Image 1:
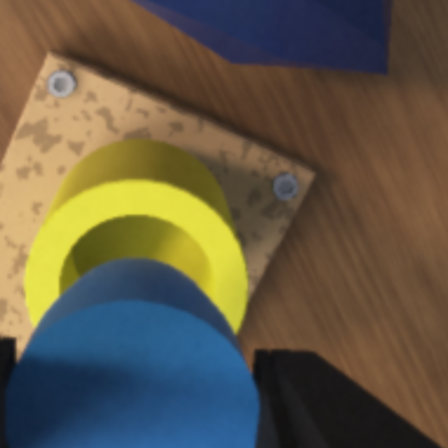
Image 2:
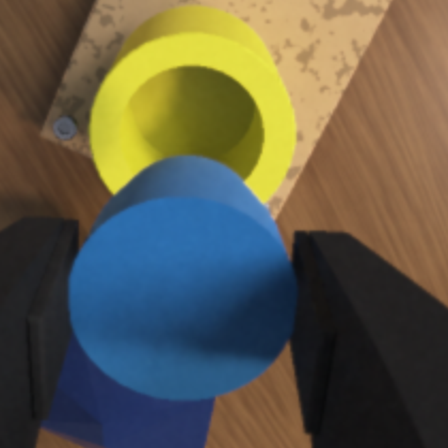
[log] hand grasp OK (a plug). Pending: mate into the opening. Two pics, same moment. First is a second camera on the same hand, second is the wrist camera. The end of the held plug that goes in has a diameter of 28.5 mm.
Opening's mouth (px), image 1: (136, 290)
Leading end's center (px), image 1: (135, 334)
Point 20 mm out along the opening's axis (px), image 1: (134, 331)
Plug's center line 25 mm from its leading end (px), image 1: (131, 413)
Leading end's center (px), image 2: (186, 224)
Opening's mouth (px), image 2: (192, 135)
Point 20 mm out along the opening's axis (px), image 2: (190, 167)
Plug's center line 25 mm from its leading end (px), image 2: (183, 297)
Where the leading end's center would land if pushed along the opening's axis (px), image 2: (189, 159)
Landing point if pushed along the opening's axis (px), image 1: (139, 264)

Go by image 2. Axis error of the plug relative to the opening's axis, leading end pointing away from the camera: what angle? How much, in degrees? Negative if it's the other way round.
0

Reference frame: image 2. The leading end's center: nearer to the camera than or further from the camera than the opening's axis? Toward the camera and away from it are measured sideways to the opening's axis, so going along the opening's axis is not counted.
Further

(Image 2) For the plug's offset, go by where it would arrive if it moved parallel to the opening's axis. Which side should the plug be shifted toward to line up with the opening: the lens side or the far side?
the lens side

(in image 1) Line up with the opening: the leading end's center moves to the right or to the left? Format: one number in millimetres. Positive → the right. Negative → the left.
-0.2

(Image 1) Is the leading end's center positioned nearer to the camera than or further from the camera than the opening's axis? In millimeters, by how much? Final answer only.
Nearer, 5.0 mm

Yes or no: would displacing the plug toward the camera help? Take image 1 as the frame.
No
